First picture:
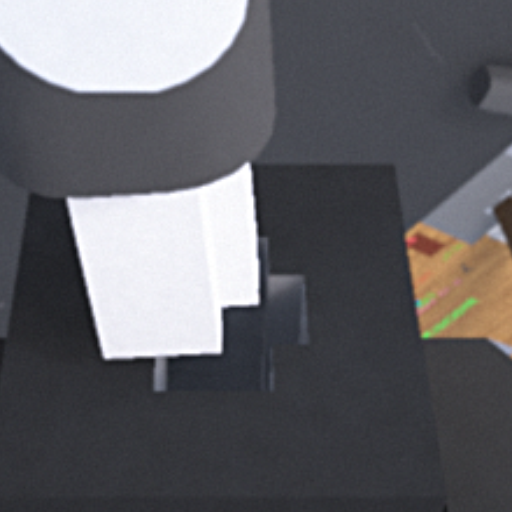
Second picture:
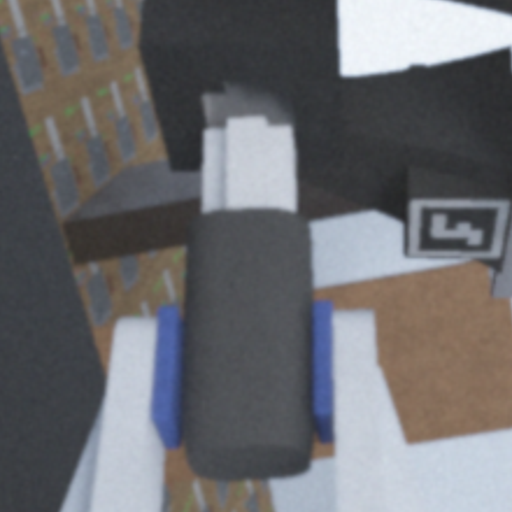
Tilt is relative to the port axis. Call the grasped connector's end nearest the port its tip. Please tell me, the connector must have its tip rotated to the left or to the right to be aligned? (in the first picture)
To the left.
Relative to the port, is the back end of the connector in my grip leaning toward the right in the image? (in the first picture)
No
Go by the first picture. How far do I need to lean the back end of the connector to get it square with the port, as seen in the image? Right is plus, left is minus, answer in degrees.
5°
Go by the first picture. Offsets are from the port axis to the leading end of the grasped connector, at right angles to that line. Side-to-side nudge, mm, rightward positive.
2.9 mm
